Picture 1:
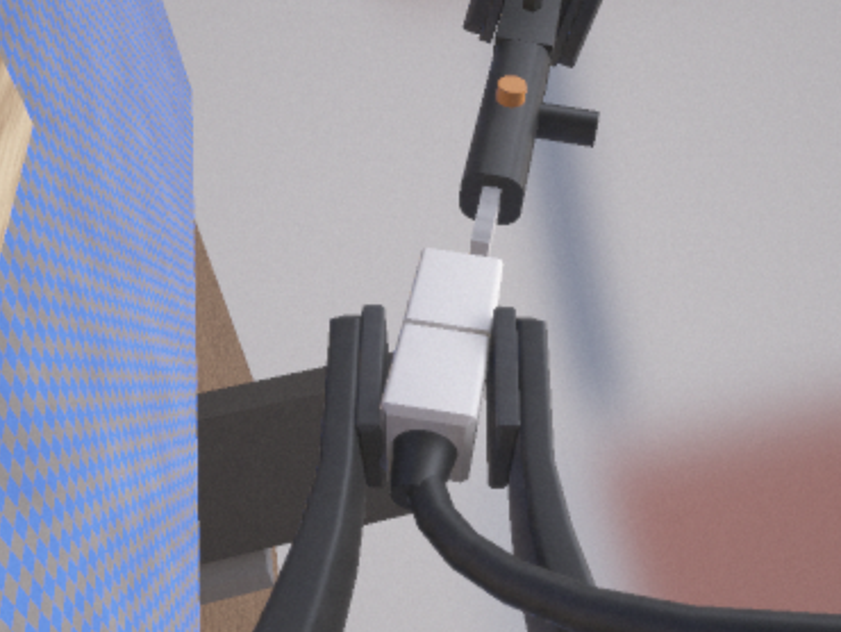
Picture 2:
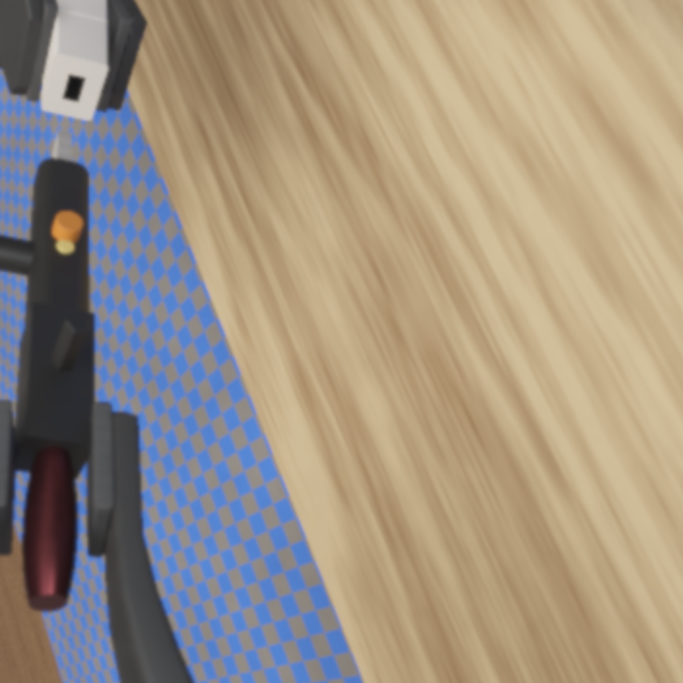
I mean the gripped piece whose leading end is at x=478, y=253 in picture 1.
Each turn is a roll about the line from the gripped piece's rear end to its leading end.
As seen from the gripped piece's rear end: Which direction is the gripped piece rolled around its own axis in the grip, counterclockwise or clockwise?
clockwise
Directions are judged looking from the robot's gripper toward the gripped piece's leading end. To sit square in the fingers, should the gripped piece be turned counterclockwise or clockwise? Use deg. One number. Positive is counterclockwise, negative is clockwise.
12.3
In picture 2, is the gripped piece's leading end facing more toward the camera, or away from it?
away
